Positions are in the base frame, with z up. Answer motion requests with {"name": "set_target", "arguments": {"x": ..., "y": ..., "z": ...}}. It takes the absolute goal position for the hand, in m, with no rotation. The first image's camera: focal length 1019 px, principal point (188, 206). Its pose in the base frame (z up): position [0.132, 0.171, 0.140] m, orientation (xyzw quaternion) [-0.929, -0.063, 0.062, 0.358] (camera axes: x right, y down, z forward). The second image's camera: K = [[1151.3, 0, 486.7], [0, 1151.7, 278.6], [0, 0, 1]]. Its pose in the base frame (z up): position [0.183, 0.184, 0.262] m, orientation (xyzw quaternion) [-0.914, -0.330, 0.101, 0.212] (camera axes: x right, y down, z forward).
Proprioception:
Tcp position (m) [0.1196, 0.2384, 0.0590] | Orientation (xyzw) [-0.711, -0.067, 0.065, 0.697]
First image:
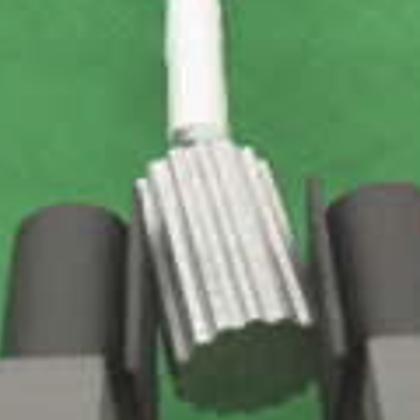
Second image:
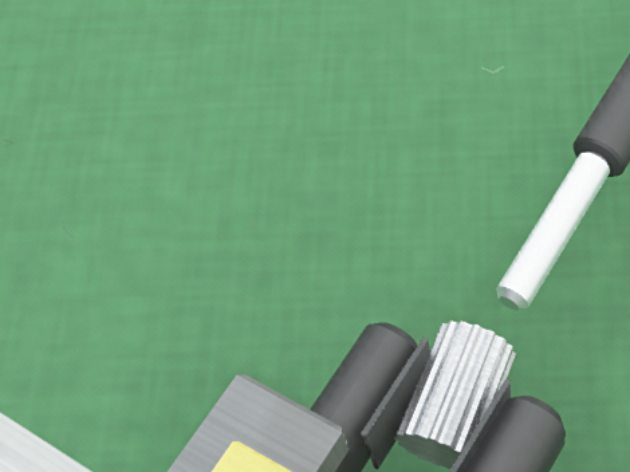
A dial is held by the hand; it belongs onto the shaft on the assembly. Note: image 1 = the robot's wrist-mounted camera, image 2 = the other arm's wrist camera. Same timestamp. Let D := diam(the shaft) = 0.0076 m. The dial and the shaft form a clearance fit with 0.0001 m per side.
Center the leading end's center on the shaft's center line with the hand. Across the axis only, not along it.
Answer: {"name": "set_target", "arguments": {"x": 0.1194, "y": 0.2384, "z": 0.0529}}
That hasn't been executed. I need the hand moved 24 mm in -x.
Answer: {"name": "set_target", "arguments": {"x": 0.0956, "y": 0.2384, "z": 0.0590}}
